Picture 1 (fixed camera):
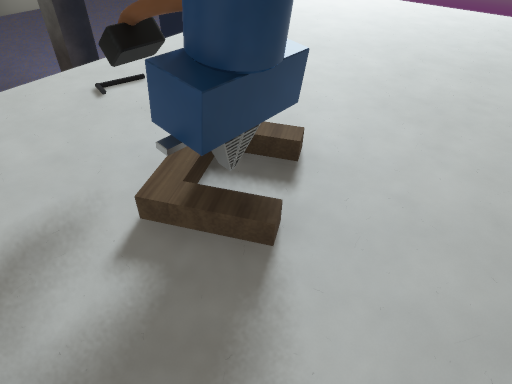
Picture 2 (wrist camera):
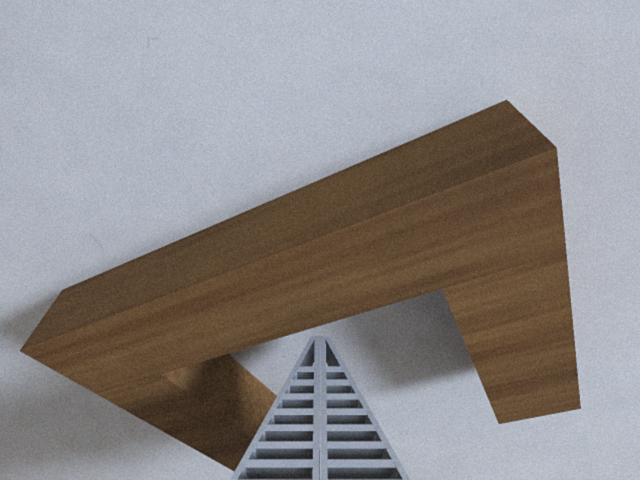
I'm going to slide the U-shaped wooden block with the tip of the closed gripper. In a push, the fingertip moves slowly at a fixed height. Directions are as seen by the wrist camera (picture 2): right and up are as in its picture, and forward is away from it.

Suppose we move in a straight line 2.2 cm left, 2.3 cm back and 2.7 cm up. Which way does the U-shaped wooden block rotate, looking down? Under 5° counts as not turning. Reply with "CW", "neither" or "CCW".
neither

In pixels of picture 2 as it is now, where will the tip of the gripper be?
(234, 266)
